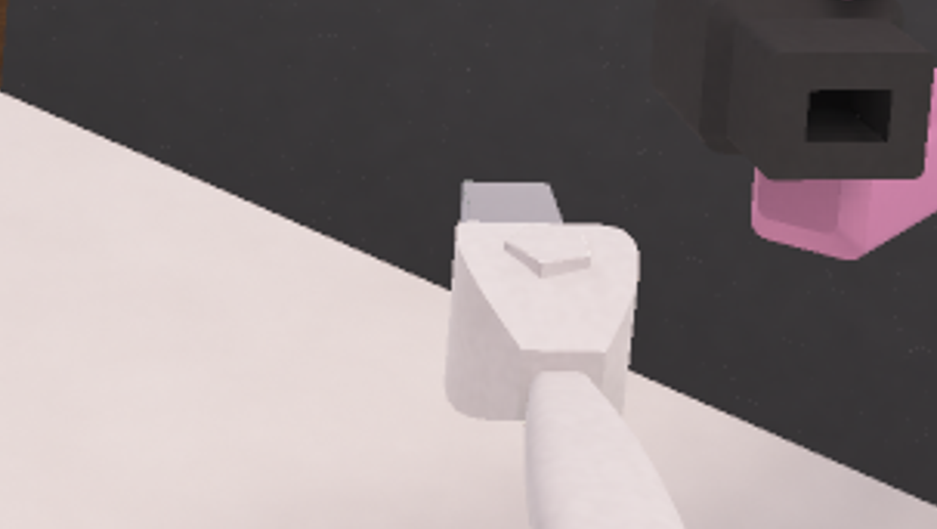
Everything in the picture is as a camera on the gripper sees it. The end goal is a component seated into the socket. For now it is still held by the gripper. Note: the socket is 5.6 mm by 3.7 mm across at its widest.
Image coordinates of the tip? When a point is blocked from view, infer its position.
[503, 205]
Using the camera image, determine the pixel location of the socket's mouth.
[848, 116]
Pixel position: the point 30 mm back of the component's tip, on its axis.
[585, 465]
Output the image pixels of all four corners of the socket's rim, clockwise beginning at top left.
[809, 90], [893, 90], [887, 142], [804, 143]
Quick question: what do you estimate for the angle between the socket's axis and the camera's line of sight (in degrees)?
27°
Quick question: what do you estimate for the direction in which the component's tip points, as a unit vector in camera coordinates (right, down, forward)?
[0.05, -0.38, 0.92]
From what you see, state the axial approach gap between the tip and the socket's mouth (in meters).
0.010 m
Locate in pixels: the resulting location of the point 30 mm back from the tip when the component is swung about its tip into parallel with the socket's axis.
[628, 403]
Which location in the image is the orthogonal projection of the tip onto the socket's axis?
[902, 165]
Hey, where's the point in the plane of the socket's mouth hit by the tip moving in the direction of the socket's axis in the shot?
[471, 155]
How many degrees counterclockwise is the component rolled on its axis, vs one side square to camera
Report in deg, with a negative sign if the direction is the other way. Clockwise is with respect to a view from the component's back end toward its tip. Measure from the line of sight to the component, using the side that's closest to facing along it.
-20
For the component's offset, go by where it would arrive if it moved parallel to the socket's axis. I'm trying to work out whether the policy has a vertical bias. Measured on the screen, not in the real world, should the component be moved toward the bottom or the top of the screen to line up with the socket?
Top
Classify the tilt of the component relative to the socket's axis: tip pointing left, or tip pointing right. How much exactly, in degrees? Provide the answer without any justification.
Right, 4°
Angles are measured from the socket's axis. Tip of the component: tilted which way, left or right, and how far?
4° to the right
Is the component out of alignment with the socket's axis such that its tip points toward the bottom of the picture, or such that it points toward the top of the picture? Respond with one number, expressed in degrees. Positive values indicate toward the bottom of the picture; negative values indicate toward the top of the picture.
-7
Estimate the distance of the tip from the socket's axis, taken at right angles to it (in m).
0.025 m
